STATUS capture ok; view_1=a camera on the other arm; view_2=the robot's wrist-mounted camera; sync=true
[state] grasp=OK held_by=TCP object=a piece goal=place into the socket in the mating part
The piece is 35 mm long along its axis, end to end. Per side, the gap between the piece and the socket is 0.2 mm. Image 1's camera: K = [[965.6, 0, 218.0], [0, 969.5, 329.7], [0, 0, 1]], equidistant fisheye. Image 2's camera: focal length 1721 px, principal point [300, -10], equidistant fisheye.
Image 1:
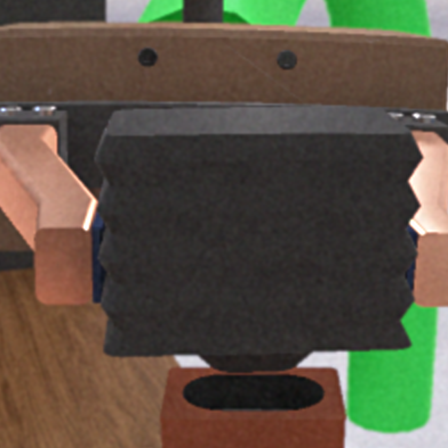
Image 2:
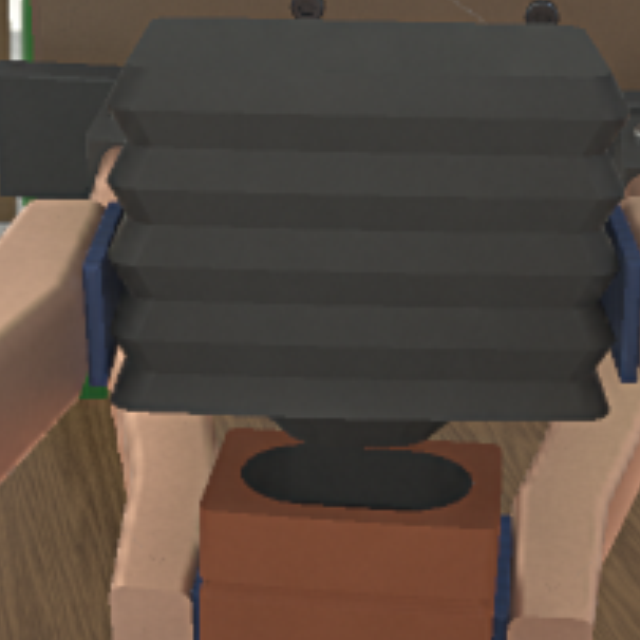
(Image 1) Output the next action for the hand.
Turn the piece 5° clockwise, as seen from its tail end. Then slide it straight in.
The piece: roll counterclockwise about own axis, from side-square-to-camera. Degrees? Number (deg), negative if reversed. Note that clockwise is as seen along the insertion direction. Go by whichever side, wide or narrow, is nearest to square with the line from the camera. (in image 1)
5
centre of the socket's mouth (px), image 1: [253, 391]
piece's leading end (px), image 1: [253, 361]
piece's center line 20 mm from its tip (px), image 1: [254, 226]
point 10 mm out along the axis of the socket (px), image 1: [253, 327]
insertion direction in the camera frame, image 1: [0.01, 0.93, 0.38]
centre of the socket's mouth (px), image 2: [356, 476]
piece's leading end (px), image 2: [358, 428]
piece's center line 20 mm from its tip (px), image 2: [364, 214]
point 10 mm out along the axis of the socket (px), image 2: [360, 375]
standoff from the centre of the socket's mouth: 4.9 mm
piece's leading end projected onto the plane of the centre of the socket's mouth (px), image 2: [356, 476]
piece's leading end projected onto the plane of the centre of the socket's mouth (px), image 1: [253, 391]
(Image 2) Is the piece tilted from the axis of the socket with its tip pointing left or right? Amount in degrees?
0°
